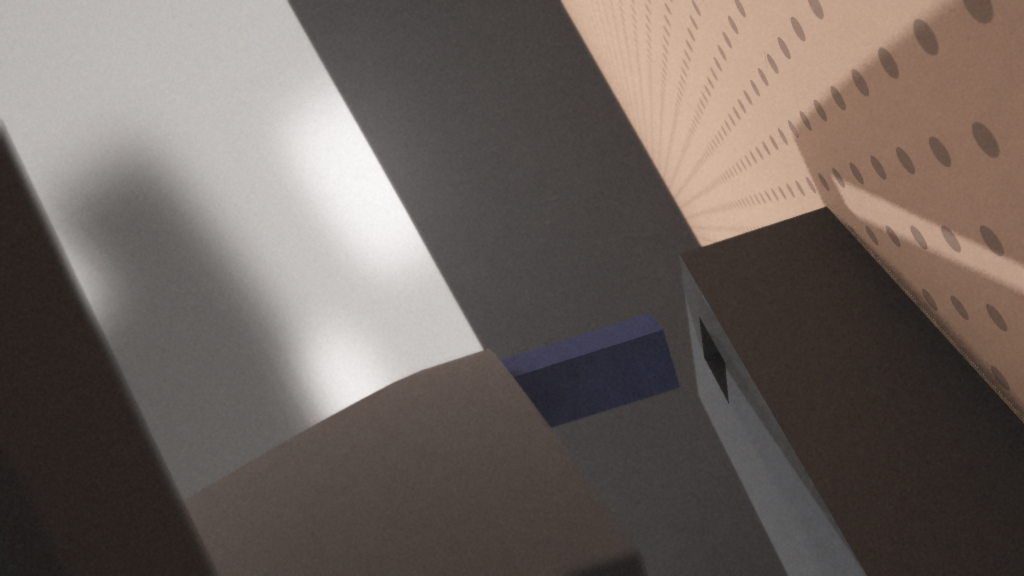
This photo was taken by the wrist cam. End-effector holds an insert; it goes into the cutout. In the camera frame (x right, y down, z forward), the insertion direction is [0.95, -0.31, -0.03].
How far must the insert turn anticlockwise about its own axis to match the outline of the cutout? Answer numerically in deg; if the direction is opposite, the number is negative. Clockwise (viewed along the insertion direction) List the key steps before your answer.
Across its tip, its midline runs from (656, 320) to (672, 376)
Matched to the cutout, that would run from (660, 328) to (668, 368)
So it's rolled about 29° anticlockwise
So: -29
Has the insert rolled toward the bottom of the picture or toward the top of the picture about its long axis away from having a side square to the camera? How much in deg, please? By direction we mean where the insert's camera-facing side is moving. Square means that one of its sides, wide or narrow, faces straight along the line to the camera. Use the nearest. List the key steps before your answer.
Across its tip, its midline runs from (656, 320) to (672, 376)
Square to the camera, that would run from (654, 319) to (674, 378)
So it's rolled about 21° toward the bottom of the picture
So: down, 21°
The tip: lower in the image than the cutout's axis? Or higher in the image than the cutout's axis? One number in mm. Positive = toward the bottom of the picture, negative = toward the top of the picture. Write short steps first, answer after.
Tip at (664, 348), cutout at (713, 359)
Gap along the axis ≈ 7.4 mm
Pushed straight in, it lands at (702, 336)
Its miss has a component of 25.4 px toward the top of the picture
Scale that way ≈ 5.52 px/mm
Offset = 25.4 / 5.52 = 4.6 mm
So: -4.6
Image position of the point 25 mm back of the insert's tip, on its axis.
(536, 389)
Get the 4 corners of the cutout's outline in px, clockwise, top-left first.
(698, 315), (725, 362), (729, 404), (704, 357)
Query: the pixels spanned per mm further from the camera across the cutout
1.1
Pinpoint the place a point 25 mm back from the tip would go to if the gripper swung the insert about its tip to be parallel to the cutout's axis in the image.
(536, 389)
